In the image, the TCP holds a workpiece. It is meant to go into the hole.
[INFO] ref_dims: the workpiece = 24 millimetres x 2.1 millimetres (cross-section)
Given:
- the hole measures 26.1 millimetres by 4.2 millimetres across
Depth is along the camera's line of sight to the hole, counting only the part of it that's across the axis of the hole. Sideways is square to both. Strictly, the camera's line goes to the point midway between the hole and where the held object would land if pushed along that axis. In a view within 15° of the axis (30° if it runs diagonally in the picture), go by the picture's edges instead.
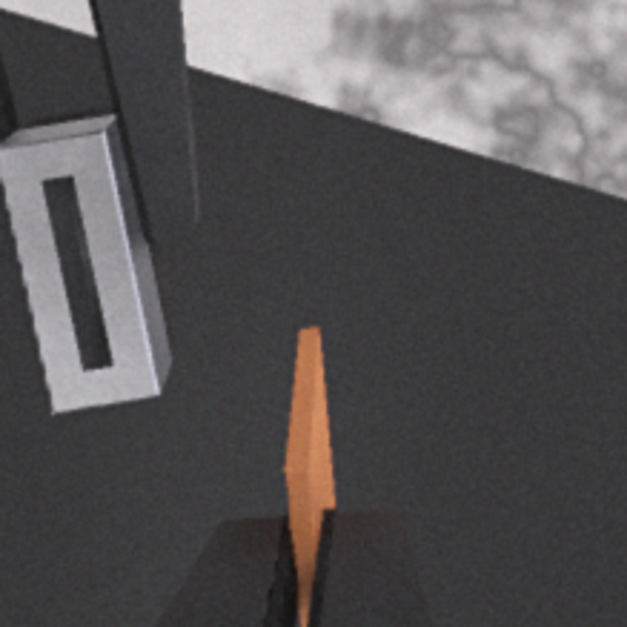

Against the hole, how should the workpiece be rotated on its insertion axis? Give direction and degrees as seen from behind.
Anticlockwise 5.4°
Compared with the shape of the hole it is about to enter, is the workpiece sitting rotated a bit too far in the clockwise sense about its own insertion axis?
Yes
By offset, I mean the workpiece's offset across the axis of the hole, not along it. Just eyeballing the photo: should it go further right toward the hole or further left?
It should go further left.
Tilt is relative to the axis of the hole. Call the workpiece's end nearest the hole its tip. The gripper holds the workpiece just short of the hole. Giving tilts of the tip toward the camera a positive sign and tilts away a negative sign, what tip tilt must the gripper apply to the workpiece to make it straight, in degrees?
-5.6°
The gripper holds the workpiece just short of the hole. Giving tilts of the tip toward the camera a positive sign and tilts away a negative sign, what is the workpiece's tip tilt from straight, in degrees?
+5.6°
